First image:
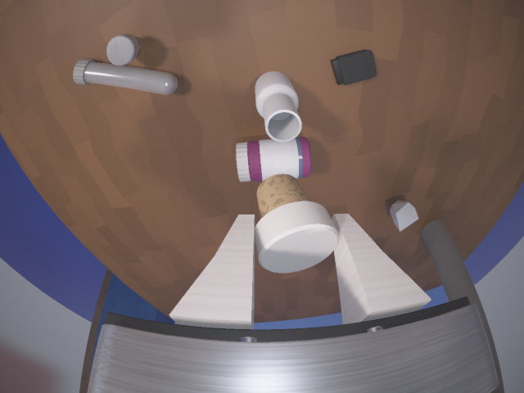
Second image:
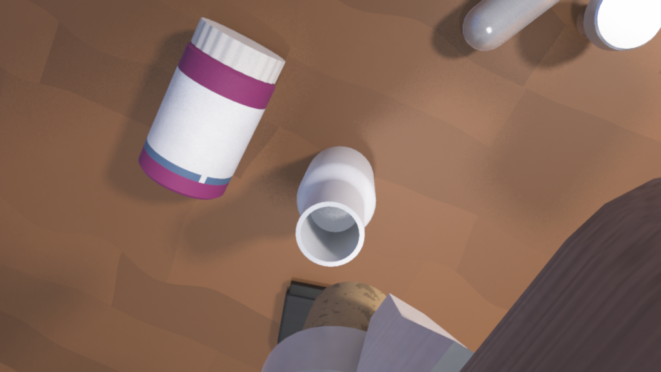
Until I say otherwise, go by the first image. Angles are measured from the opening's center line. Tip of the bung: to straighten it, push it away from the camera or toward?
Away

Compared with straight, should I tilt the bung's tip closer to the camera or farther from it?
Farther from the camera.

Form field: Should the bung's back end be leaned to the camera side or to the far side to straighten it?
The back end should be leaned 2° to the camera side.

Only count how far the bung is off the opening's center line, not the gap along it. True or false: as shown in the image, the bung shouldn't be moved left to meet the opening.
True

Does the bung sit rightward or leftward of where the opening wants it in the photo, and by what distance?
Leftward, 10.4 mm

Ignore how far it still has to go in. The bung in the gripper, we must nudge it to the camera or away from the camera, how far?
Away from the camera, 7.5 mm.

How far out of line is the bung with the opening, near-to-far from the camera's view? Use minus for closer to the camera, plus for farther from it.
-7.5 mm

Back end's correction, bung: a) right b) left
b

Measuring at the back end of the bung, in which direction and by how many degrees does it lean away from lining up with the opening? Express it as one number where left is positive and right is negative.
-9°
